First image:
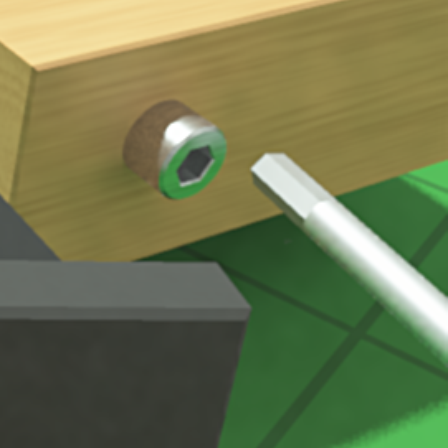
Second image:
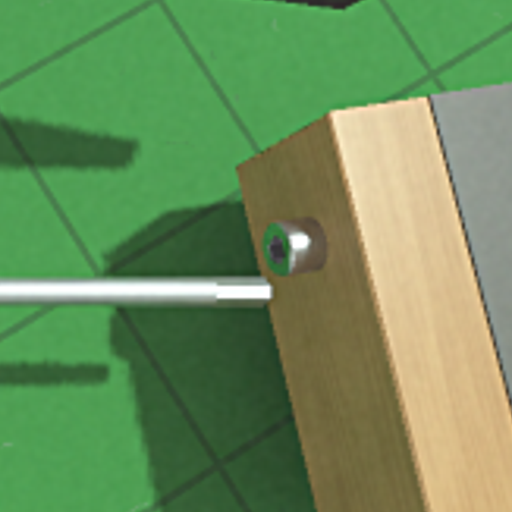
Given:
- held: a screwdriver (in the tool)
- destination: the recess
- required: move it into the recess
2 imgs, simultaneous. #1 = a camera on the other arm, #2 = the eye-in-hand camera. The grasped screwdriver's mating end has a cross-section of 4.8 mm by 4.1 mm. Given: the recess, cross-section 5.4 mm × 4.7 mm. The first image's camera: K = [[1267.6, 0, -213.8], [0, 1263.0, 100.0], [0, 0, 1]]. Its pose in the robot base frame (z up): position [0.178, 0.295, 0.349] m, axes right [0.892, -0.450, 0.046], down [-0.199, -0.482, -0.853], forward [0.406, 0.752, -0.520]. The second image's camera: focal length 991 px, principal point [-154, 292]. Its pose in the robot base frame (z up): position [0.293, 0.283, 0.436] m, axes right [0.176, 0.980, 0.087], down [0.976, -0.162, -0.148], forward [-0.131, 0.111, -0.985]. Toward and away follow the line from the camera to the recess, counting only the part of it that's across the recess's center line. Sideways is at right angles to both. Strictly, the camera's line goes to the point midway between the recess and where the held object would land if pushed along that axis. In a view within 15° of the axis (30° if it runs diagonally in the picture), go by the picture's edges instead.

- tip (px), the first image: [266, 167]
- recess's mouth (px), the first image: [195, 165]
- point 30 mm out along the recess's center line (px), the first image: [410, 327]
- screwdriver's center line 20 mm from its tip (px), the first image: [385, 276]
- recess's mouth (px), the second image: [276, 250]
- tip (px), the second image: [266, 292]
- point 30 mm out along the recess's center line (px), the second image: [116, 277]
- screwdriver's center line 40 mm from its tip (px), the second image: [44, 292]
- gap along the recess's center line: 3.9 mm
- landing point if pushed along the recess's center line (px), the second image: [286, 288]
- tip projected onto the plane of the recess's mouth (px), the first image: [242, 150]
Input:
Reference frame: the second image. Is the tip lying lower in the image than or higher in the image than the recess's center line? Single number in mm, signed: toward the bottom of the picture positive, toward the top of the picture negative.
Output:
+7.0
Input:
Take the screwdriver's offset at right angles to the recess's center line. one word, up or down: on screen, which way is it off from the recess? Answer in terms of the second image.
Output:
down
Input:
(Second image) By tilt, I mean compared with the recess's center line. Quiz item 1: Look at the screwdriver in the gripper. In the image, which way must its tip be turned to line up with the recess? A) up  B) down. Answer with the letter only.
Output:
A
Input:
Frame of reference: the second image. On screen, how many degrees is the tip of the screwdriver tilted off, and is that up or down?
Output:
9°, down
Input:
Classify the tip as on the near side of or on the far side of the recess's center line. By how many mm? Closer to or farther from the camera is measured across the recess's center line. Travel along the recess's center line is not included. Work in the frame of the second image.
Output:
near side, 0.9 mm
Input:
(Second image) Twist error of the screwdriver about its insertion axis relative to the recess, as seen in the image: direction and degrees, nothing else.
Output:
clockwise 8°
